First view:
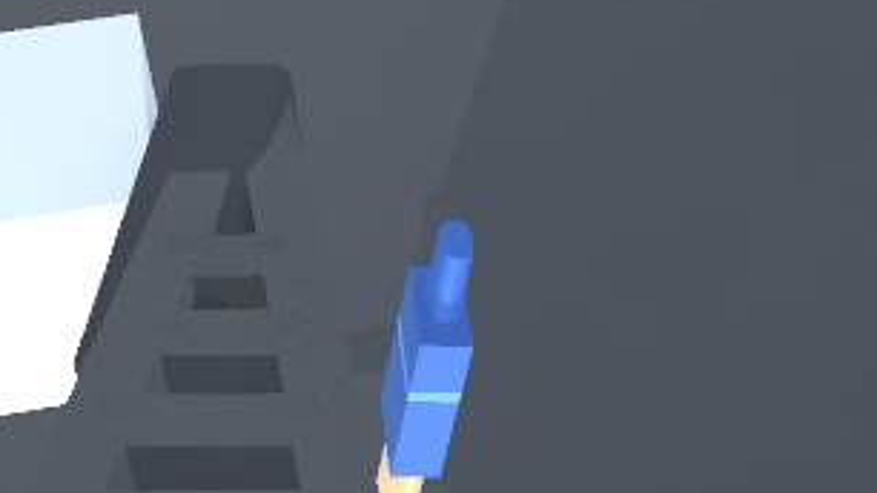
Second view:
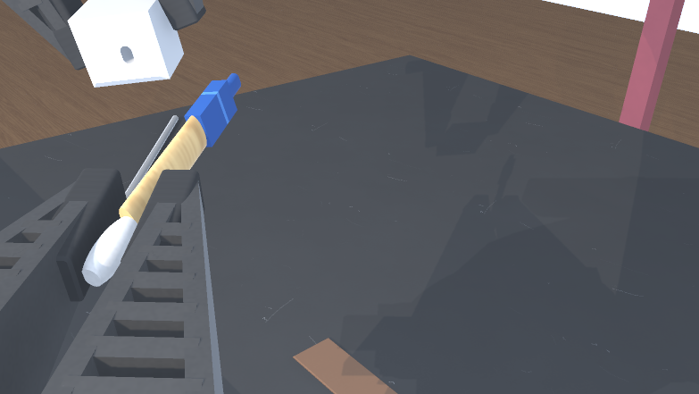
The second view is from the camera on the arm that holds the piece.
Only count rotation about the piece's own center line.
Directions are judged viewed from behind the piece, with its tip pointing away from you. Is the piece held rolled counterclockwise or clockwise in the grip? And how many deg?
Counterclockwise, 11 degrees

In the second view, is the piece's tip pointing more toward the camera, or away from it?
Away

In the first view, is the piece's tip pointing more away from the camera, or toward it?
Toward

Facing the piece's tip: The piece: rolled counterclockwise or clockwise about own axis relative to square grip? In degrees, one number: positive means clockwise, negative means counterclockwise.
+11
